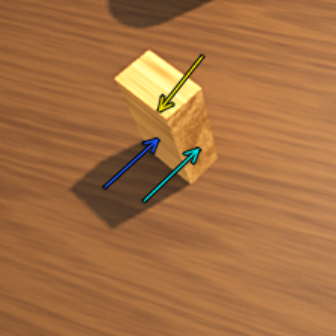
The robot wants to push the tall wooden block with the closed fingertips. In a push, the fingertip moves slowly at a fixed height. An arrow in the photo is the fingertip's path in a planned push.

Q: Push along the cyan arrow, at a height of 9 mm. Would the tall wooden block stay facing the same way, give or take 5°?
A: No
